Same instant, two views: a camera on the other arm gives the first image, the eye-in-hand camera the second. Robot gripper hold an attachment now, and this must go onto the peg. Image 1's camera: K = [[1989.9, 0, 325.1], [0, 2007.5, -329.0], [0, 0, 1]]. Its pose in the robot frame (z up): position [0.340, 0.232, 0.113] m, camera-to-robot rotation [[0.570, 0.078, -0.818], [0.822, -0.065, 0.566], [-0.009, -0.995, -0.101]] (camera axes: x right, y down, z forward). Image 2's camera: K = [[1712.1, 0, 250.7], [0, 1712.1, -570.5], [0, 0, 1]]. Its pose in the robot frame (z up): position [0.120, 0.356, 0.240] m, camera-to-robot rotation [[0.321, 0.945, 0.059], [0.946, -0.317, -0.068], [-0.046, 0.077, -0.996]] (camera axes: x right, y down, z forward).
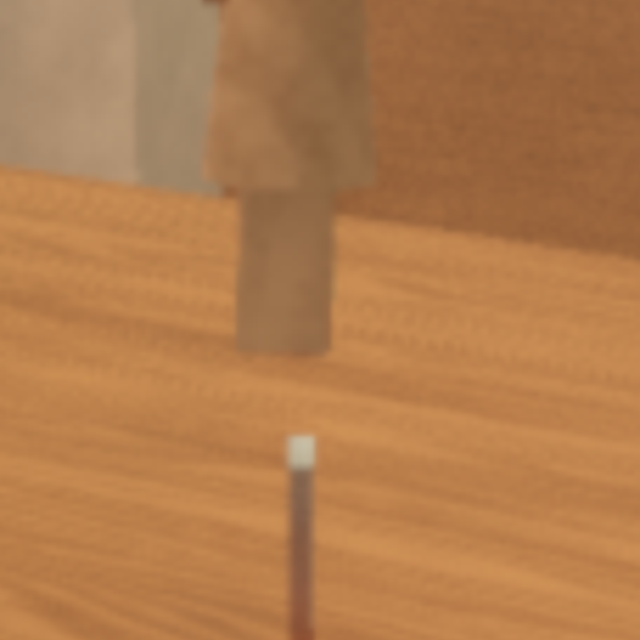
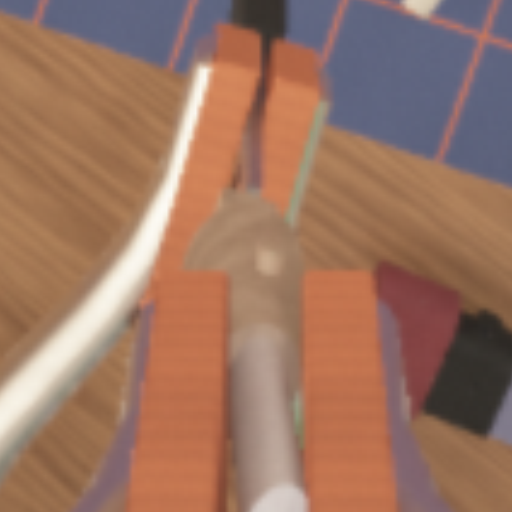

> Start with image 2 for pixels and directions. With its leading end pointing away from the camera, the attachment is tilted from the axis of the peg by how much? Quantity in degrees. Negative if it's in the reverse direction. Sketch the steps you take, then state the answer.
If it were straight, the attachment would be seen about 26° from end-on
It's seen about 18° from end-on
Its tail end leans 26 - 18 = 8° nearer to the camera, so its leading end points further from the camera
So: 8

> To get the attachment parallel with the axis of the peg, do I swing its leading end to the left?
No

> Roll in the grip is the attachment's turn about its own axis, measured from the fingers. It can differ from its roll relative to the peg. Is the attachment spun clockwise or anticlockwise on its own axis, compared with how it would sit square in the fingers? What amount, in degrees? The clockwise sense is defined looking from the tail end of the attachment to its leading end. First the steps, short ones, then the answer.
Across its leading end, its midline runs from [208, 230] to [265, 247]
Square in the fingers, that would run from [207, 239] to [267, 238]
So it's rolled about 17° clockwise
So: Clockwise, 17 degrees

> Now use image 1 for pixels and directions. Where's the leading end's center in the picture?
[284, 341]

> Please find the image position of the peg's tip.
[300, 452]

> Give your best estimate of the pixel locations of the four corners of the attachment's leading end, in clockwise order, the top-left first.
[242, 326], [332, 329], [330, 357], [234, 354]

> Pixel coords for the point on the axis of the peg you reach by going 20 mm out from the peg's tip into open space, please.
[300, 185]

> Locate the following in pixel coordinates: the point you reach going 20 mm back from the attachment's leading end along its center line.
[292, 67]

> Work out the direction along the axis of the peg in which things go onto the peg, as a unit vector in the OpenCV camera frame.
[0.00, 1.00, 0.03]

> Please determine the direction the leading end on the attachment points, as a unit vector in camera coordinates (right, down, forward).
[-0.03, 0.99, -0.13]

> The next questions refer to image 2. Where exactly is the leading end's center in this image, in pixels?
[237, 238]

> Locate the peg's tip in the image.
[248, 208]

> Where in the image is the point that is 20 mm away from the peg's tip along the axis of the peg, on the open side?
[245, 293]

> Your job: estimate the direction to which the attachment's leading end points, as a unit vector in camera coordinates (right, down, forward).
[-0.05, 0.13, 0.99]

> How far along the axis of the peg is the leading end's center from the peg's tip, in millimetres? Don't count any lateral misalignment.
8.3 mm

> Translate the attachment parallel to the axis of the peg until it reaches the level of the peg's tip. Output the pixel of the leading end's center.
[239, 205]

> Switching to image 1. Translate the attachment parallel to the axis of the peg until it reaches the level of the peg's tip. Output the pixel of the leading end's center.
[284, 452]

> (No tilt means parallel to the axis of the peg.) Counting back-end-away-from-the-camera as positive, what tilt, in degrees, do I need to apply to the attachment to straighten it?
-9 degrees

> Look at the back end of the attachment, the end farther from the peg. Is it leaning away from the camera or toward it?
Away

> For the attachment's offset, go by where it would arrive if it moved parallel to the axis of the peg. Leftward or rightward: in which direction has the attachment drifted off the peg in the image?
Leftward

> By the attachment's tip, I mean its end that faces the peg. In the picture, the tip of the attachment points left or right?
left
